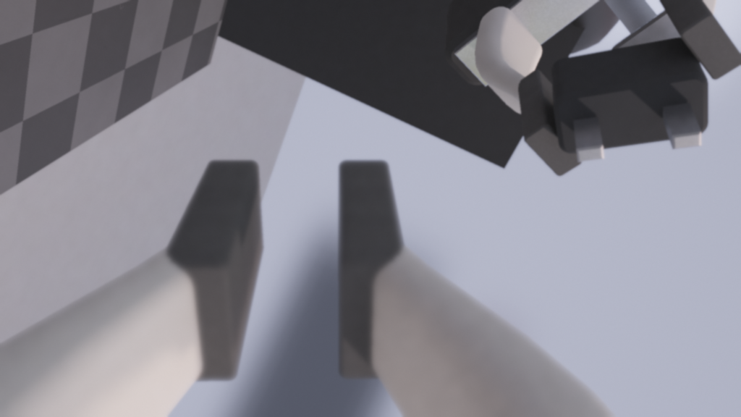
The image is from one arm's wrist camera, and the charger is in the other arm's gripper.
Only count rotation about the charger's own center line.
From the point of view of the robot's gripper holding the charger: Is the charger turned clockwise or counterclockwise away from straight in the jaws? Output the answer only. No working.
Counterclockwise
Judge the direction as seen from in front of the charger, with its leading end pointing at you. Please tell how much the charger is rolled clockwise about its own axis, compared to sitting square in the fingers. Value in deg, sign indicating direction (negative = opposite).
28.4
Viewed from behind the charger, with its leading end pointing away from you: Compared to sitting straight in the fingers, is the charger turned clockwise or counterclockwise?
Counterclockwise
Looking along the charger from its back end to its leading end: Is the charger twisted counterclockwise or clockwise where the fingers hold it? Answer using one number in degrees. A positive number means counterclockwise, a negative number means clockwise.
28.4
